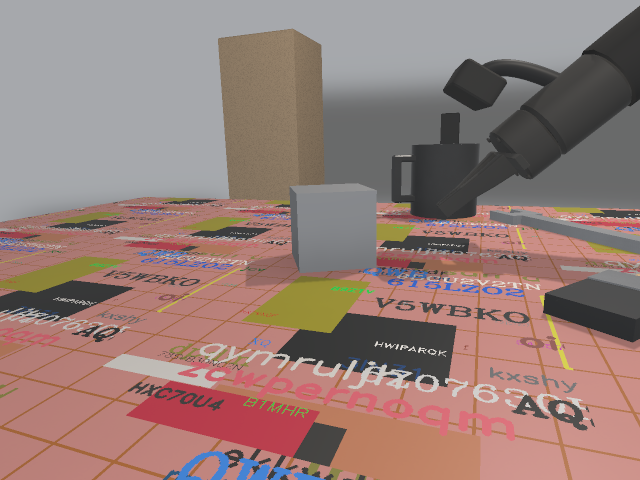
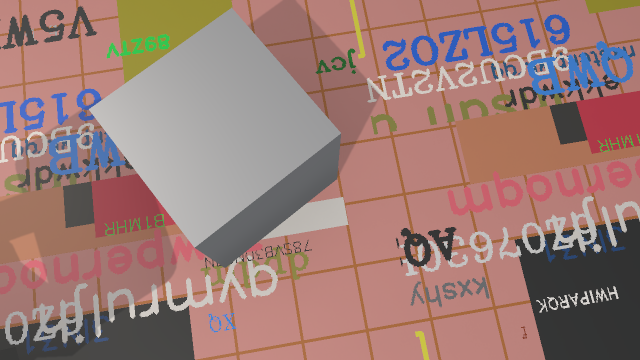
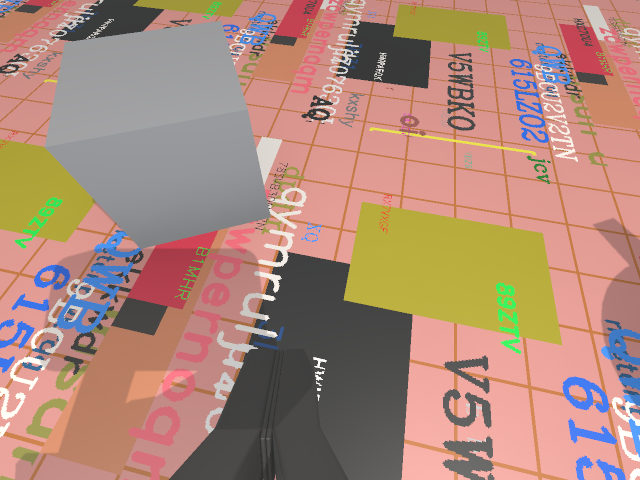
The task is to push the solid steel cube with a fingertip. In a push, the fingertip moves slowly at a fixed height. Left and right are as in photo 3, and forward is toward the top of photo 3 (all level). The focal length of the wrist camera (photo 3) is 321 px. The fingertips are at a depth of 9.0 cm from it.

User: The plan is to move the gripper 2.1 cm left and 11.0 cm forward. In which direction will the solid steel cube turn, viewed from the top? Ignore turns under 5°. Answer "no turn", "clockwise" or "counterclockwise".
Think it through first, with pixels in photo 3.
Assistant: The push goes from [281, 370] to [251, 114].
In photo 3, it goes mostly up.
The center of mass is at [179, 139]. Projected to the push's height, it's at [176, 133].
The push's line passes right of the center of mass.
Pushing up, right of the center of mass, turns it counterclockwise.
Answer: counterclockwise

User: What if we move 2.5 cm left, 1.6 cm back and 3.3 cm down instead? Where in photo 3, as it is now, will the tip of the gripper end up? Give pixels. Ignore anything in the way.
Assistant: [213, 437]

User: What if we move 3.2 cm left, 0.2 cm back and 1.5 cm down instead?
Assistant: [184, 385]

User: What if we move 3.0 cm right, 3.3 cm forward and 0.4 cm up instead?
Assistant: [378, 259]
